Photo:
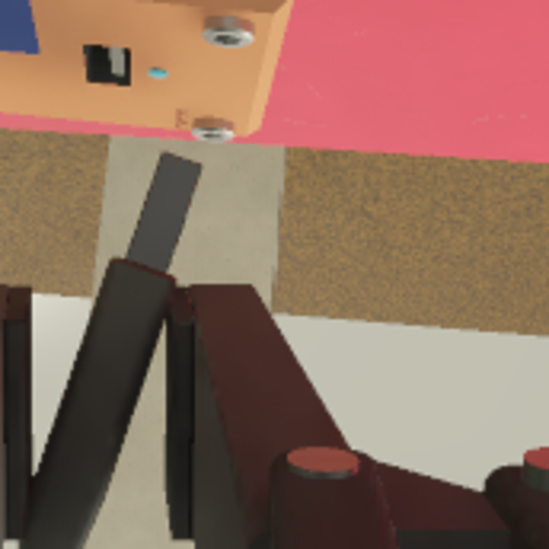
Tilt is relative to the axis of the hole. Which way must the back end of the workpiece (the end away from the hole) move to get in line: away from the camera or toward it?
Toward it
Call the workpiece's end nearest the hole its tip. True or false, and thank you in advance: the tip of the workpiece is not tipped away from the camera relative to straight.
True
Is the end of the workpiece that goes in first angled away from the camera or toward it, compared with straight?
toward
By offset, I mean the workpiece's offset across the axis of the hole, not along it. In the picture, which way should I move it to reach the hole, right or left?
left
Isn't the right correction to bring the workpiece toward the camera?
Yes
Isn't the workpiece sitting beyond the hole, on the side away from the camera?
Yes
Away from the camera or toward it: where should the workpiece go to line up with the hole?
Toward it
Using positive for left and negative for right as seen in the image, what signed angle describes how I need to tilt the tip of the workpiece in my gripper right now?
12.6°
